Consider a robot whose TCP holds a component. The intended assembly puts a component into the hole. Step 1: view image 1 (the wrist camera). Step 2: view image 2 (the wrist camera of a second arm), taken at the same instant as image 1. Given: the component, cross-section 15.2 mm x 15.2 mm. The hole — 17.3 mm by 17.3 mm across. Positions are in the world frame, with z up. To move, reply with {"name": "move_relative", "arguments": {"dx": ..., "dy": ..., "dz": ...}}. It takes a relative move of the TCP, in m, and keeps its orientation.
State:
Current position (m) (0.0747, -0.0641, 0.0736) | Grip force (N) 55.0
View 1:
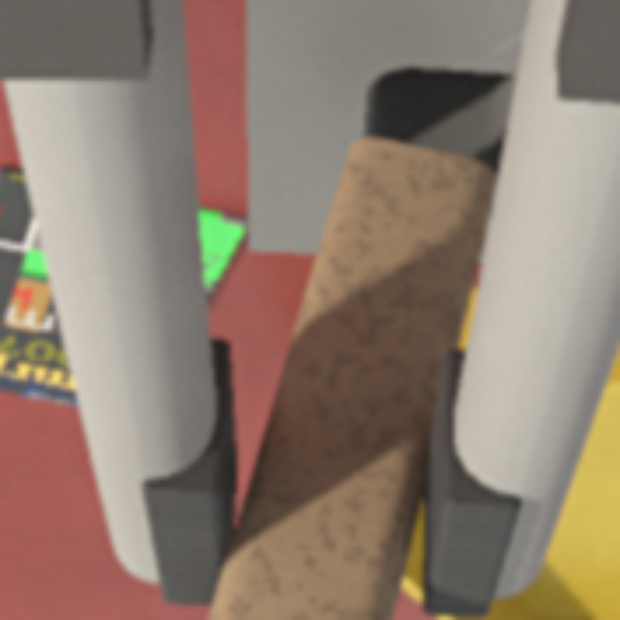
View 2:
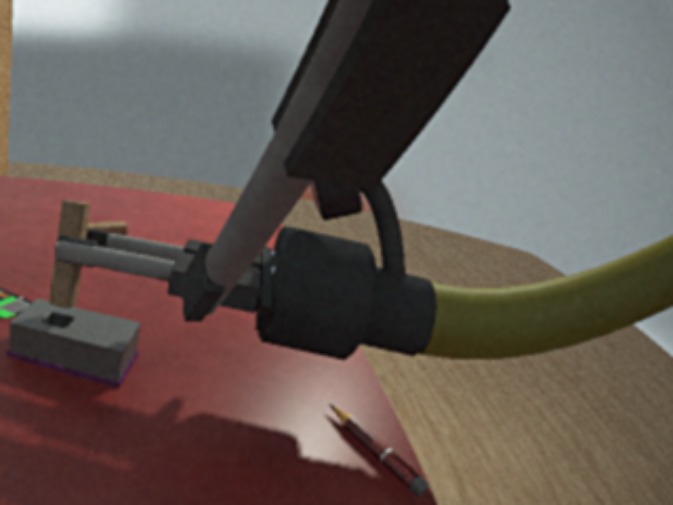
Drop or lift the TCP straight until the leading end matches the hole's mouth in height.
{"name": "move_relative", "arguments": {"dx": 0.0000, "dy": 0.0000, "dz": -0.0097}}
